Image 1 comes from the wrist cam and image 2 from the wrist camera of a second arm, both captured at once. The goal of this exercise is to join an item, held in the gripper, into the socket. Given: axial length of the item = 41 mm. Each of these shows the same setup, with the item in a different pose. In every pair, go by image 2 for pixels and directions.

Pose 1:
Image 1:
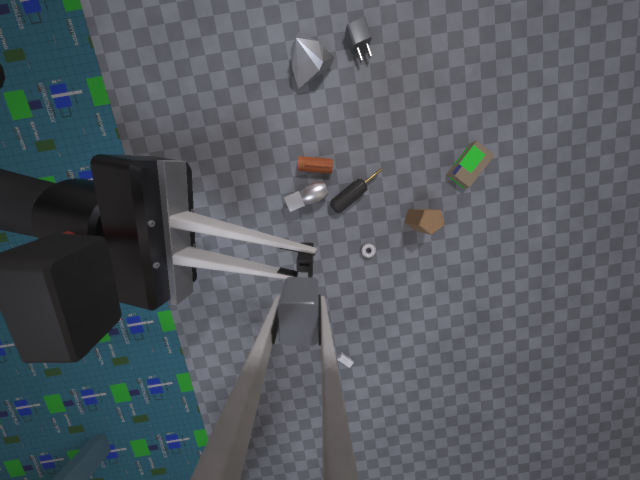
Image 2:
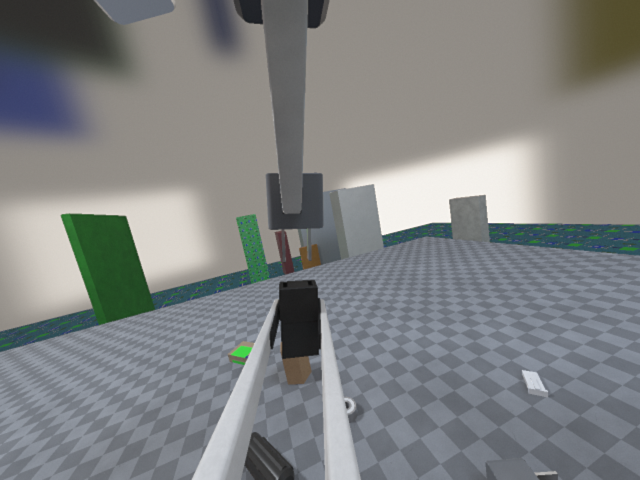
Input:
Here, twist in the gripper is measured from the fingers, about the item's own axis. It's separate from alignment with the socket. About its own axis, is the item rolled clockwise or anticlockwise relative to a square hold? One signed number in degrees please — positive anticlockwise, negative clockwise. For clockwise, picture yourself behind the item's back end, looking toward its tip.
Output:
0
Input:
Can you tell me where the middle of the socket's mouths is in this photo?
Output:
(297, 283)
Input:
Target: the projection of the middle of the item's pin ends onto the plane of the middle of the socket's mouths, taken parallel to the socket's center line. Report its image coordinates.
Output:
(297, 283)
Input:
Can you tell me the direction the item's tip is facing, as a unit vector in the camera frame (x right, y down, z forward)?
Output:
[0.02, 0.99, 0.15]

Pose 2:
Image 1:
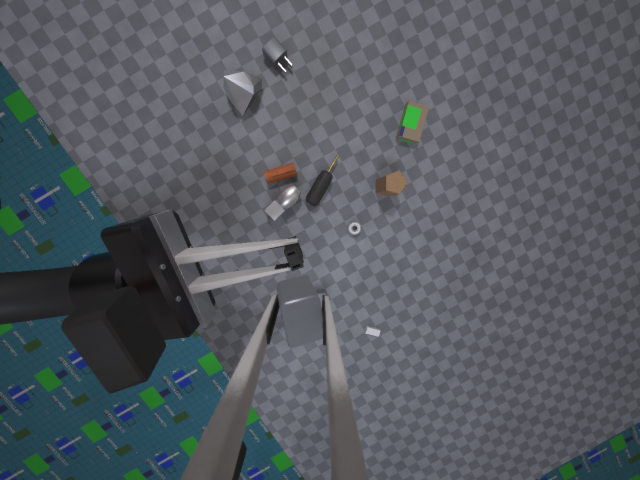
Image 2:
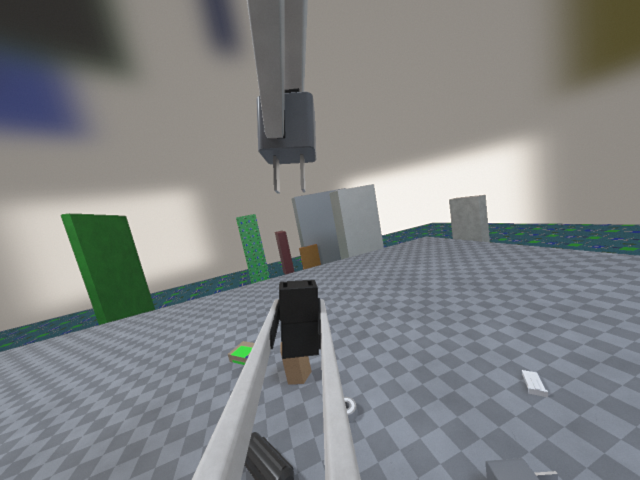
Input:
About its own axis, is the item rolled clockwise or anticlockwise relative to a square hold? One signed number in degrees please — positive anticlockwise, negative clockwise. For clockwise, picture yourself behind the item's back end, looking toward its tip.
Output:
9
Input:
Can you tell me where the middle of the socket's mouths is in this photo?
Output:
(297, 283)
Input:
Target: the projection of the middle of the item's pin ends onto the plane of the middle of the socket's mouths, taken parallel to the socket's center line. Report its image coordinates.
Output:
(293, 284)
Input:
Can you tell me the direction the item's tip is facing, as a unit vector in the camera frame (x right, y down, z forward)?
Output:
[0.03, 1.00, -0.01]

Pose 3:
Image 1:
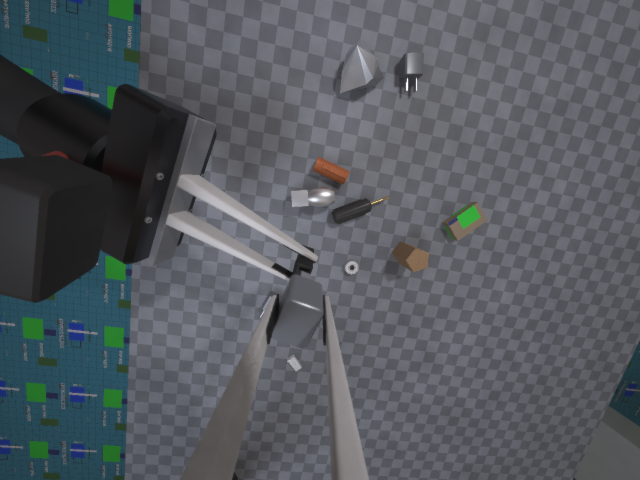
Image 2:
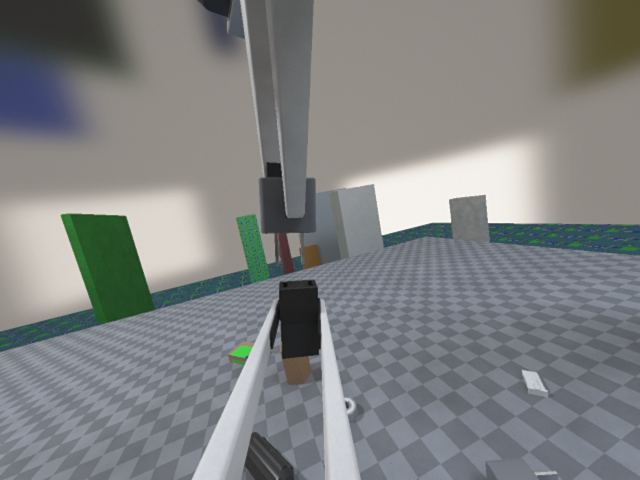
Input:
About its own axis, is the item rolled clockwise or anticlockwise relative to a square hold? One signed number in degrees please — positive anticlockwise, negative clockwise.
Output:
-22
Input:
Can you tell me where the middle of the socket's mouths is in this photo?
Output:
(297, 283)
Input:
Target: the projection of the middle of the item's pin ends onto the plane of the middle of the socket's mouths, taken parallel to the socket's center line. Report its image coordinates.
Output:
(291, 284)
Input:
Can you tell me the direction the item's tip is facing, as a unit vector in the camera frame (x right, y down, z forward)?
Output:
[0.01, 0.99, 0.14]

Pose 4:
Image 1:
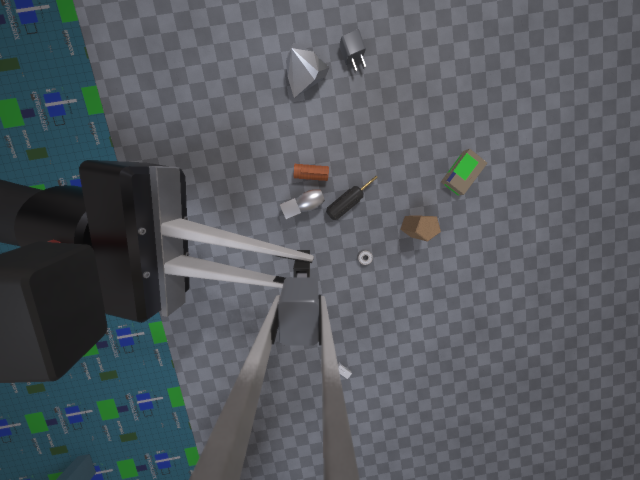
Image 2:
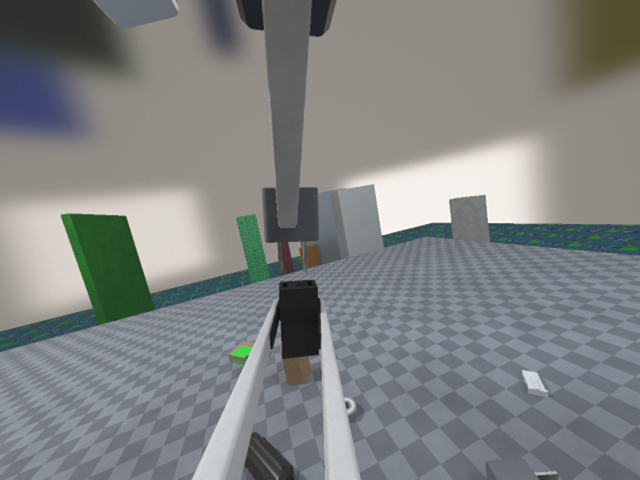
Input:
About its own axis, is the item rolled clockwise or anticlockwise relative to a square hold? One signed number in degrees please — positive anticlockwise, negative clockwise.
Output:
0
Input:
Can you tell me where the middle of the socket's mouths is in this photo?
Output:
(297, 283)
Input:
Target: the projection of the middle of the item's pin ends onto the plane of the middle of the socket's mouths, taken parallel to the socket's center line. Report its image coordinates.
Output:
(293, 283)
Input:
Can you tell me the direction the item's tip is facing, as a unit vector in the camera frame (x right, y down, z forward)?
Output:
[0.02, 0.99, 0.15]

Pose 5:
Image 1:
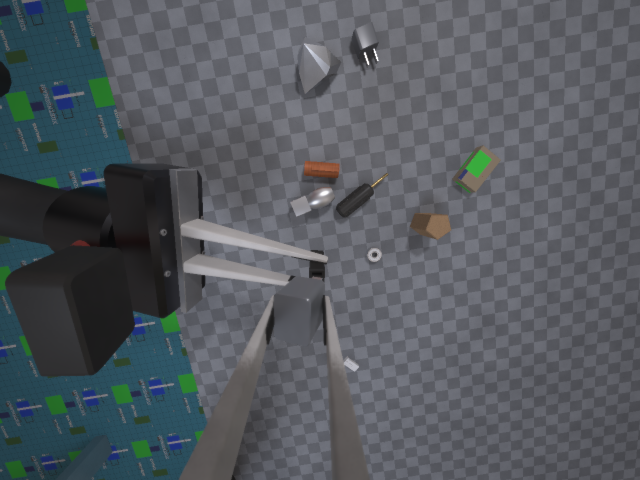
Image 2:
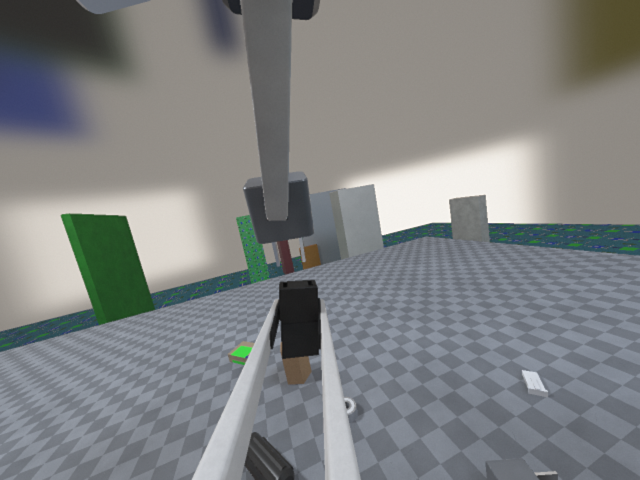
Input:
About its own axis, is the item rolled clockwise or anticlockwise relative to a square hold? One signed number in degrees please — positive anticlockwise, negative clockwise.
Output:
-1
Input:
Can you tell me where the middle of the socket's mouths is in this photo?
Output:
(297, 283)
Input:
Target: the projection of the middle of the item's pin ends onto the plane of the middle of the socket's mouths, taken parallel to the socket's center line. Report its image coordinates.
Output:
(292, 284)
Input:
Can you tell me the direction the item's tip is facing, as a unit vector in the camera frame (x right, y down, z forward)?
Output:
[0.11, 0.88, 0.46]

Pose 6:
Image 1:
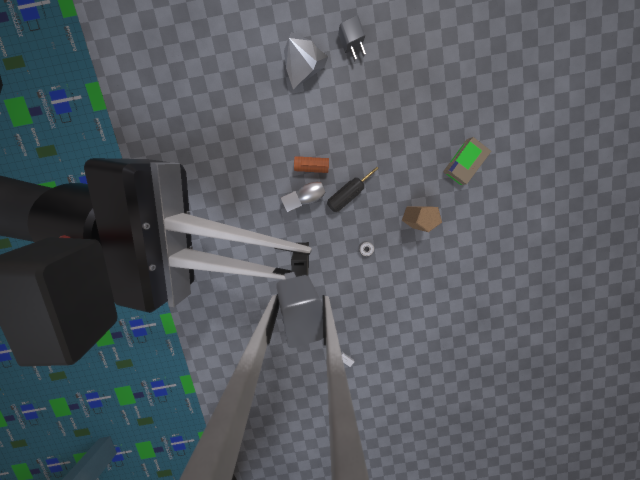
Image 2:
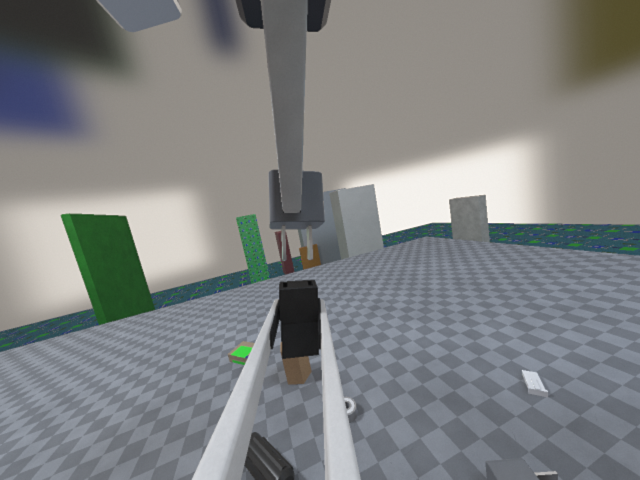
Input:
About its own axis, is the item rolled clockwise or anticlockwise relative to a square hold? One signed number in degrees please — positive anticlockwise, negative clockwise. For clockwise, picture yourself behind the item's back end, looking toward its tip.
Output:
6
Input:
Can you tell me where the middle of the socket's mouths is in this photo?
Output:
(297, 283)
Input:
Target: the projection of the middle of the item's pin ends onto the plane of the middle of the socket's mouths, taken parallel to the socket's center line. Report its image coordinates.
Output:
(298, 287)
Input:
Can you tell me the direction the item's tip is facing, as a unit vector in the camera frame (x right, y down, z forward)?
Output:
[0.05, 0.99, -0.13]
